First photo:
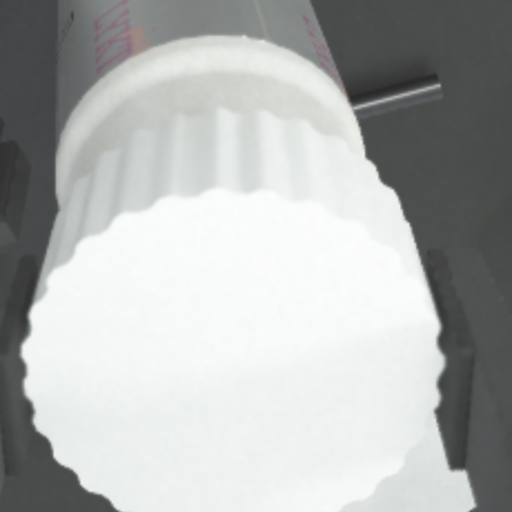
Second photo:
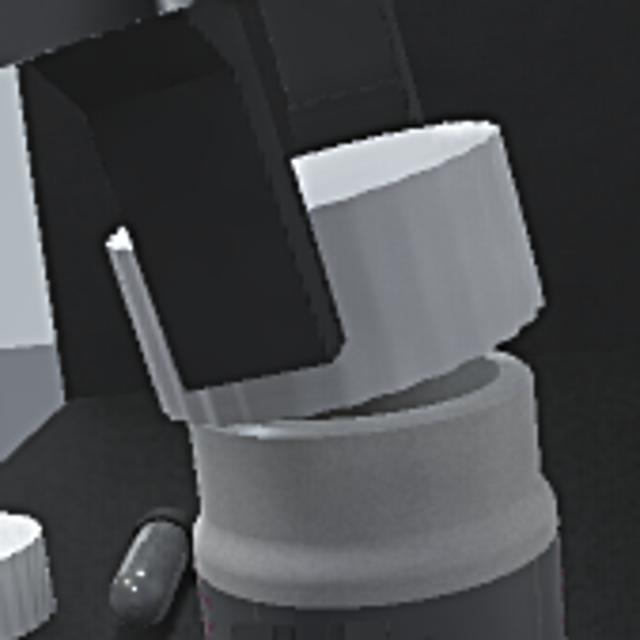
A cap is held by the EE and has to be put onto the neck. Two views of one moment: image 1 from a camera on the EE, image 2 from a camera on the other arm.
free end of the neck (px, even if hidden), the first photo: [226, 256]
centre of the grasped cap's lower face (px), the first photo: [231, 275]
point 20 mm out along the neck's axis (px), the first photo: [242, 344]
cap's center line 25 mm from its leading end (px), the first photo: [232, 374]
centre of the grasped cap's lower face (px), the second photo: [350, 345]
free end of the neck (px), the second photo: [358, 381]
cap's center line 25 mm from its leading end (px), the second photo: [301, 182]
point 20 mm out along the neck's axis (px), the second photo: [343, 246]
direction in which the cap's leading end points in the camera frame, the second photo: [0.29, 0.91, 0.30]
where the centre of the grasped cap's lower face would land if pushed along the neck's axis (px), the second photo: [354, 381]
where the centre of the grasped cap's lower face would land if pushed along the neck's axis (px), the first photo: [227, 253]
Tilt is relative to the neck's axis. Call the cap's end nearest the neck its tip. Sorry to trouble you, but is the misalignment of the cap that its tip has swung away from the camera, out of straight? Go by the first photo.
Yes
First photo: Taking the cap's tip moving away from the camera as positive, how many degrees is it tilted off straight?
9°
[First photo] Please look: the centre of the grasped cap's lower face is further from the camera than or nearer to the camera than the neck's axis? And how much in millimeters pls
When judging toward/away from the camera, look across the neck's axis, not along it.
nearer, 0.6 mm
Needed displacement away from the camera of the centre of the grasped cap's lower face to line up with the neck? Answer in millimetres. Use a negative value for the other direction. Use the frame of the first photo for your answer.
0.6
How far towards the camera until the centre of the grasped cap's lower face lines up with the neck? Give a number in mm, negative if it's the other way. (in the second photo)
0.4
